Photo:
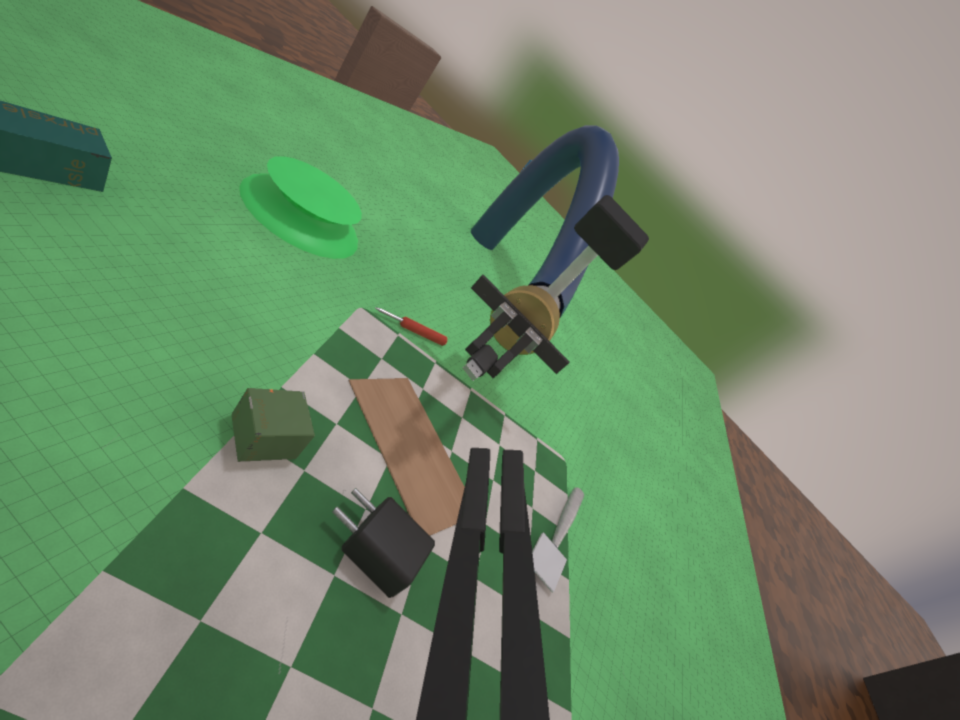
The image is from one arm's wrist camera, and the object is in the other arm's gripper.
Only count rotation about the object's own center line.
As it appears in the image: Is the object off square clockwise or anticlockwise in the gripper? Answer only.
Clockwise
